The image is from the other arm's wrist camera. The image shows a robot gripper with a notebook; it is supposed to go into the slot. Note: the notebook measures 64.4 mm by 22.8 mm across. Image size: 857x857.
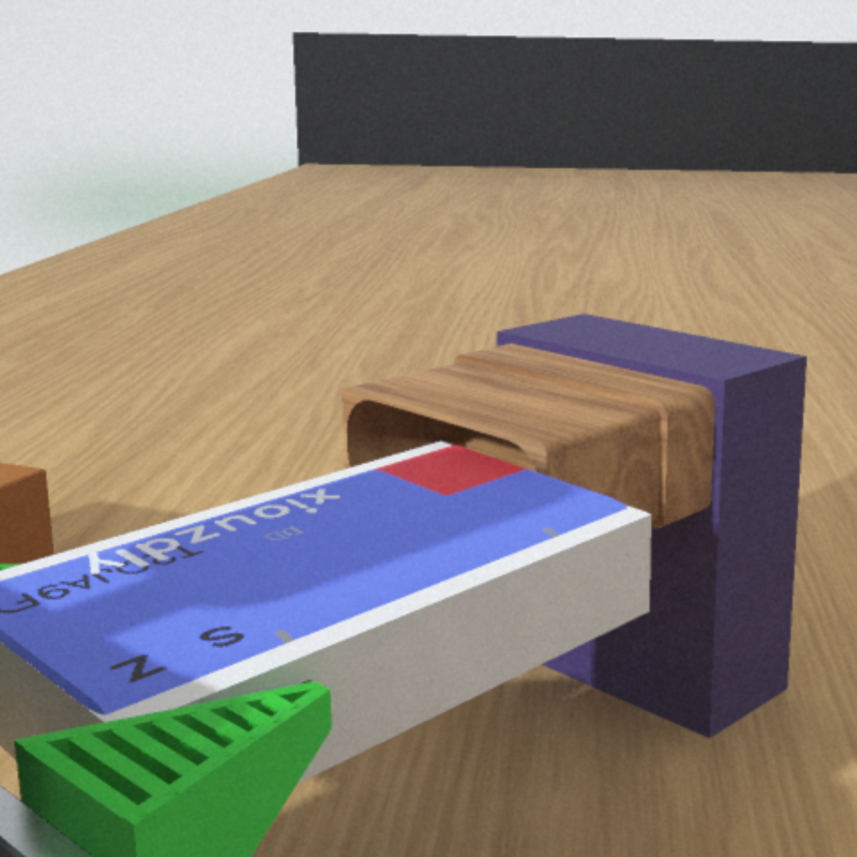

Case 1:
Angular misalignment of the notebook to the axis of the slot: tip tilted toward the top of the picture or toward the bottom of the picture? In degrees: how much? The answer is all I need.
1° up

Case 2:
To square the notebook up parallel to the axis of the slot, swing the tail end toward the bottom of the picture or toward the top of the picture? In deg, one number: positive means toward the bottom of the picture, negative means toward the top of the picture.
-1

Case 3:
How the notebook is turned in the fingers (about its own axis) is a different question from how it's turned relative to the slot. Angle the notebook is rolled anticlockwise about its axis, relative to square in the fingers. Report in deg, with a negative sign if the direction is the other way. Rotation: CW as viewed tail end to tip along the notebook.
-2

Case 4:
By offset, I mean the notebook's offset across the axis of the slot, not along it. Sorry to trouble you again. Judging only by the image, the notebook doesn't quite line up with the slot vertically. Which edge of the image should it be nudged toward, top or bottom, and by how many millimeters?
Top, 17.1 mm

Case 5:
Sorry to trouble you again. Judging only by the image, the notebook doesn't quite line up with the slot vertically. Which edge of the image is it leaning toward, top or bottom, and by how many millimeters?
Bottom, 17.1 mm

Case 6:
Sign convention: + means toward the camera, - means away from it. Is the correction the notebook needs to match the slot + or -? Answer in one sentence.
The correction is -.

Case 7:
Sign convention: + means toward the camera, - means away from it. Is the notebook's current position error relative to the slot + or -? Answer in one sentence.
The error is +.

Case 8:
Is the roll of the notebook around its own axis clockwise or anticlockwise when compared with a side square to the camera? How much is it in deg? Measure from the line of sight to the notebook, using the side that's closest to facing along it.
29° clockwise

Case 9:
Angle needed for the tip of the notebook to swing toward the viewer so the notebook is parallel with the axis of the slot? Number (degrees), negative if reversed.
-2

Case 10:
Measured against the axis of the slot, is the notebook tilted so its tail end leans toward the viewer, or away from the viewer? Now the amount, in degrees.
2° away

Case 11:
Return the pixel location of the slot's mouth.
(437, 471)

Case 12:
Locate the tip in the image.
(536, 520)

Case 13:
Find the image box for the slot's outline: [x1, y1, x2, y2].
[346, 400, 541, 550]

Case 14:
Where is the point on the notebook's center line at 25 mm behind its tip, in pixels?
(446, 554)

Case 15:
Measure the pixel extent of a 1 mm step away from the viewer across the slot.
2.7

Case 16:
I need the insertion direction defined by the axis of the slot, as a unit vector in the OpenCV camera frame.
[0.66, -0.18, 0.73]

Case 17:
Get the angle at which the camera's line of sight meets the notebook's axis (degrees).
50

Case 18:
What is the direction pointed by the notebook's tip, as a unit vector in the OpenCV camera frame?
[0.68, -0.20, 0.71]

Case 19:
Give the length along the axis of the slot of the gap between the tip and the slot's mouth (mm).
1.4

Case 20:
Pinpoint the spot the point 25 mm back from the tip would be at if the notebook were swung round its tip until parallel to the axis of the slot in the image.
(448, 552)

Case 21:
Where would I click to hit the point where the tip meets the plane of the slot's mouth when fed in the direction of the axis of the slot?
(540, 518)
